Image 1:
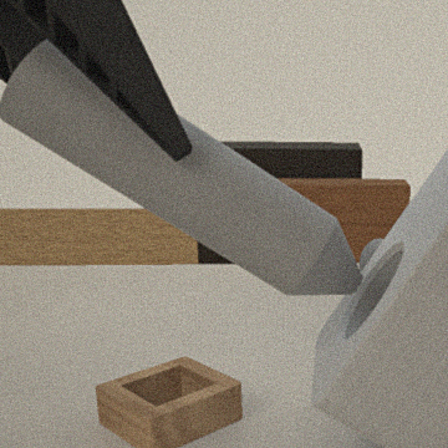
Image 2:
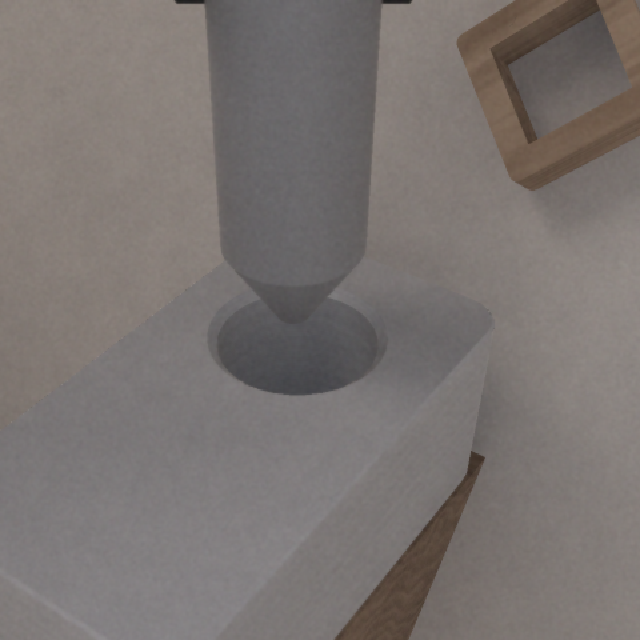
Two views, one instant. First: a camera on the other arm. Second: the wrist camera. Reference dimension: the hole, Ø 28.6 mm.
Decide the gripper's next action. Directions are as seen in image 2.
It's lined up and straight, so push it straight in.
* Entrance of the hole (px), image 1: (369, 291)
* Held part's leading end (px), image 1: (357, 285)
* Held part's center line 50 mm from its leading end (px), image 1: (189, 178)
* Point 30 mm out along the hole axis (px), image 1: (273, 229)
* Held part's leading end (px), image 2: (293, 314)
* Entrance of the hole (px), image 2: (297, 334)
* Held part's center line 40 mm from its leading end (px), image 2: (293, 87)
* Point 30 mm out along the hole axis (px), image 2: (298, 179)
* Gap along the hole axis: 3.9 mm
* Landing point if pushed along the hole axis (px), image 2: (293, 331)
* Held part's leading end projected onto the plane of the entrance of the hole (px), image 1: (369, 293)
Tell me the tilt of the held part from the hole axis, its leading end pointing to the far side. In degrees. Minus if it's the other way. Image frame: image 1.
0.1
